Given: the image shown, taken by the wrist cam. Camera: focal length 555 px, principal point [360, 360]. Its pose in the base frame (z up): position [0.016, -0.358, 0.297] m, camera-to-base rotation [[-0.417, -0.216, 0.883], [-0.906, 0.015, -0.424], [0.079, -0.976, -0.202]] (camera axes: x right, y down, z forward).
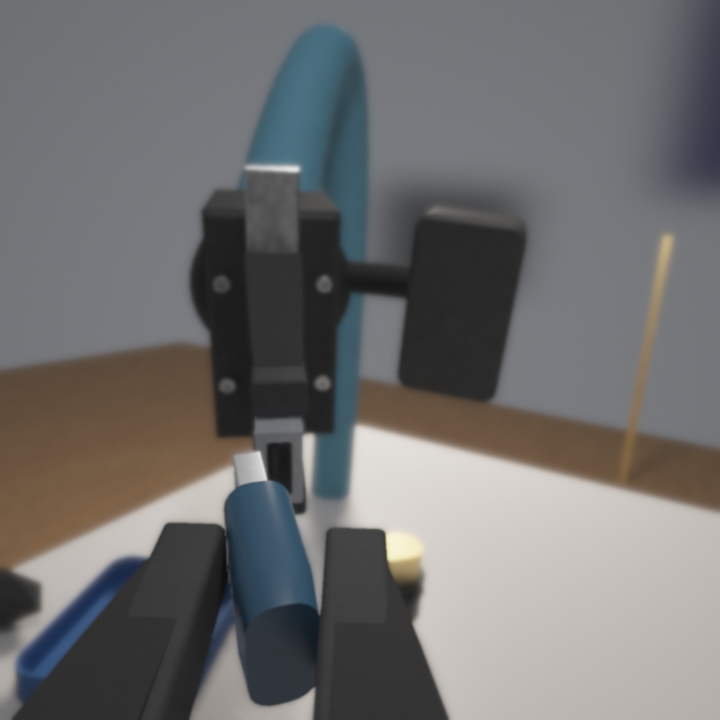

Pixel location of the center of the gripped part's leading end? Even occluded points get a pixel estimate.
[247, 482]
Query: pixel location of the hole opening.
[279, 469]
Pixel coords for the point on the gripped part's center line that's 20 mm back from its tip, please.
[265, 567]
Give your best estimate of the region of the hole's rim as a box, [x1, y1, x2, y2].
[266, 441, 292, 495]
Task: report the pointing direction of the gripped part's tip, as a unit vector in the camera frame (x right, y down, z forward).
[-0.30, -0.39, 0.87]
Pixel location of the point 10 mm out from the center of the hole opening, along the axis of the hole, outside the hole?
[281, 500]
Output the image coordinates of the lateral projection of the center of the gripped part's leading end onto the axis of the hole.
[281, 516]
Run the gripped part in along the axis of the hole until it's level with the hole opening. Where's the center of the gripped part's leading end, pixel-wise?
[249, 437]
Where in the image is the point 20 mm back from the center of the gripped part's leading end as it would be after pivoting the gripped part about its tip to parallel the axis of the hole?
[243, 570]
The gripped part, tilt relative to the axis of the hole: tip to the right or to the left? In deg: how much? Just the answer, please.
8 deg left
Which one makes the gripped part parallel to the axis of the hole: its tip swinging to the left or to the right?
right
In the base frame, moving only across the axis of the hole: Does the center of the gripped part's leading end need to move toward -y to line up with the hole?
yes
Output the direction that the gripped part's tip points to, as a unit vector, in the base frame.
[0.98, -0.11, 0.18]
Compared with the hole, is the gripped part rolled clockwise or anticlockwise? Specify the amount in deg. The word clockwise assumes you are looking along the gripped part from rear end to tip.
0 deg
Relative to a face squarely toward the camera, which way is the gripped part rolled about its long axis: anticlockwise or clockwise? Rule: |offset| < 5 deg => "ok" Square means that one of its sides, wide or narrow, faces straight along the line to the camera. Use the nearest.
clockwise
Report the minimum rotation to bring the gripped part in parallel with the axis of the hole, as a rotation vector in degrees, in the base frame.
[1, -1, -8]
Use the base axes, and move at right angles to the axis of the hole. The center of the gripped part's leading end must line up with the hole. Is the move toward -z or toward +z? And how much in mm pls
7 mm -z
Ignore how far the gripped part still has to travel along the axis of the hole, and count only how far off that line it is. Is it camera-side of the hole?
Yes.
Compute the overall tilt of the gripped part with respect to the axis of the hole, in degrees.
8
